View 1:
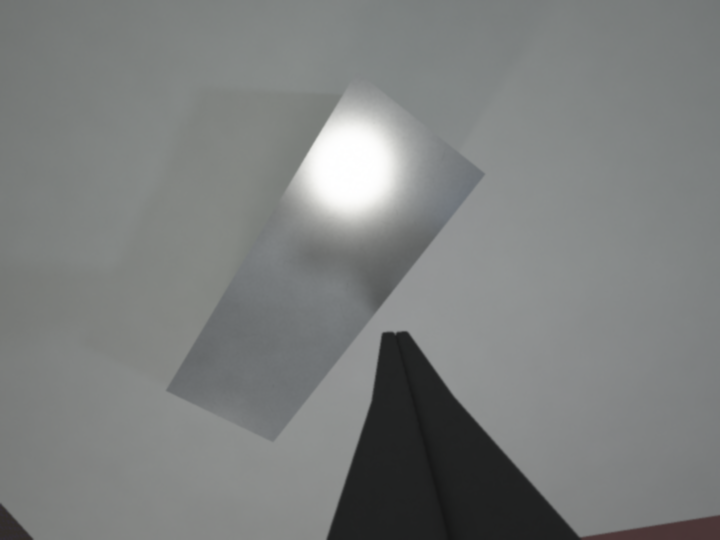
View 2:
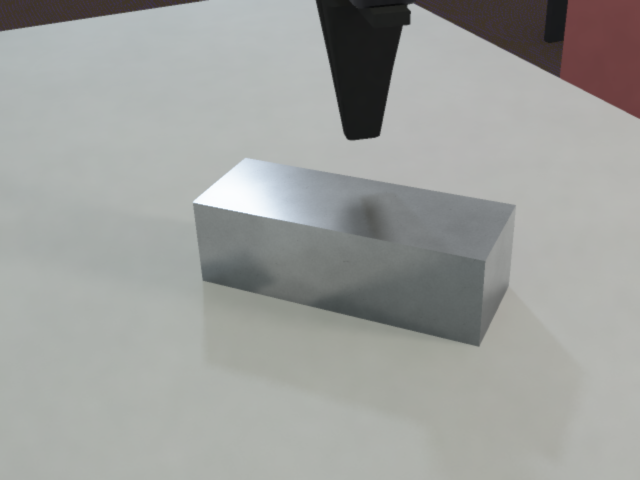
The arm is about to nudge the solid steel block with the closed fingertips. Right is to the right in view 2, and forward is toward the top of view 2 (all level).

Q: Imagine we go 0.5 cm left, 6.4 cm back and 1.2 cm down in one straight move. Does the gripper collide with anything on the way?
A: No
